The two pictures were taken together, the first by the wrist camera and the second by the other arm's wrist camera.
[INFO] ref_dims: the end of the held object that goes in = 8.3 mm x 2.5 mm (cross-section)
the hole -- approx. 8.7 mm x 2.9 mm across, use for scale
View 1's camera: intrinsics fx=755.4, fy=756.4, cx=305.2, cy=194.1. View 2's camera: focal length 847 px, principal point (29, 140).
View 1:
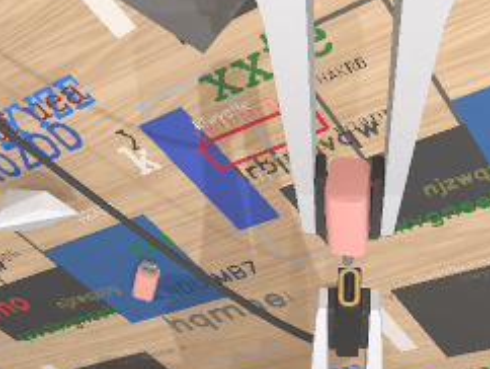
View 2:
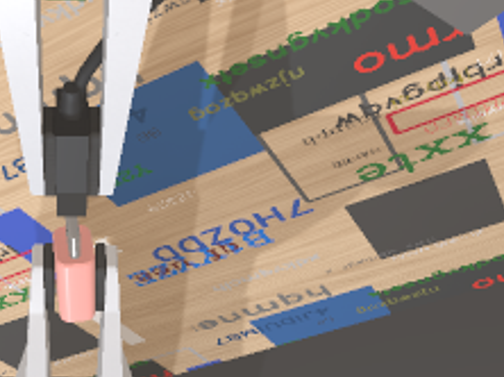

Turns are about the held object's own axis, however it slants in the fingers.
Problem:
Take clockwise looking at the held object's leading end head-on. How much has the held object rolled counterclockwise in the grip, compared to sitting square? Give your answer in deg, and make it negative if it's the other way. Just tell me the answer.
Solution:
+7

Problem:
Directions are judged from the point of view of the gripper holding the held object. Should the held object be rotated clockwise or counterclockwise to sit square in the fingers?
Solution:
Counterclockwise
